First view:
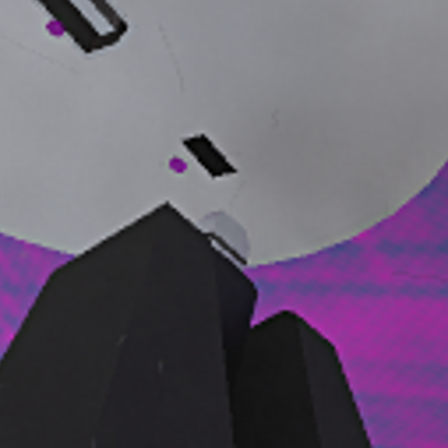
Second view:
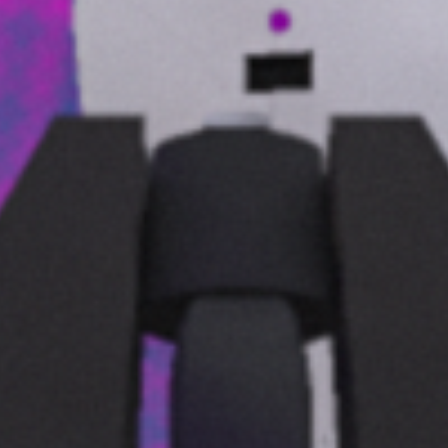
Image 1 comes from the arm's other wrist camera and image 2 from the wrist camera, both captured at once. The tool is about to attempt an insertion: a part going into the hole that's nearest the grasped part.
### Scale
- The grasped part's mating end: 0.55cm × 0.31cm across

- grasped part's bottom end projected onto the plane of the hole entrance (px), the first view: (244, 181)

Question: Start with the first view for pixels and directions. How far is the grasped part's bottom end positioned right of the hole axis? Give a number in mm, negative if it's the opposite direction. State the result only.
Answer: +4.6

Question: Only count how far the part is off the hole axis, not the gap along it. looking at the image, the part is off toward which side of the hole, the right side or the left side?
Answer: the right side
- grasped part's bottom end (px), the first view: (226, 221)
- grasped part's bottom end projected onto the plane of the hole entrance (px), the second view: (227, 94)
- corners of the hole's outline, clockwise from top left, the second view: (245, 55), (312, 51), (312, 89), (245, 93)

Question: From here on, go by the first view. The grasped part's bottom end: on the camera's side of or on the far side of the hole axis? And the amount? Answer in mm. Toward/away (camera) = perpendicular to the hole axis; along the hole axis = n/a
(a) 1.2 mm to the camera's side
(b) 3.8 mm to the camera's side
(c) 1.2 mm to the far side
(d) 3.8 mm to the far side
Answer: c

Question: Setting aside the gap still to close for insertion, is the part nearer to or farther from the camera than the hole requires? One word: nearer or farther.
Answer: farther
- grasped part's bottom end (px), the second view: (236, 125)
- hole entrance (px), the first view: (208, 156)
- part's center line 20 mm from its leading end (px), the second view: (238, 264)
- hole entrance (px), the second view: (279, 72)

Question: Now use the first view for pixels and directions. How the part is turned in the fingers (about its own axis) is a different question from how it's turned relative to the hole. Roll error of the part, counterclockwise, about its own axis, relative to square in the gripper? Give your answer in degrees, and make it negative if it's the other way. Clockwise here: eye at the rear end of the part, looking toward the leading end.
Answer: 0.0
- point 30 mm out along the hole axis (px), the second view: (354, 270)
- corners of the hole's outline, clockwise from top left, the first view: (181, 141), (204, 135), (235, 171), (212, 176)

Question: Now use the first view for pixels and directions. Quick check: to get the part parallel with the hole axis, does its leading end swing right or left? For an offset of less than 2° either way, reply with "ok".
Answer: right
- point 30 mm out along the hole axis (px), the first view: (89, 407)
